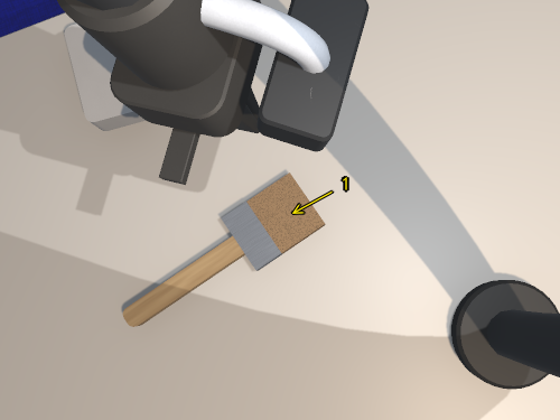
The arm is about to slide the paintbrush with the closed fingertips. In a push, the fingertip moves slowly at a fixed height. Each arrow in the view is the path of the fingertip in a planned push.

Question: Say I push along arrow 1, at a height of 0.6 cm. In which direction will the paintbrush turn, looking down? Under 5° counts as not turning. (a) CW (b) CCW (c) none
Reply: c
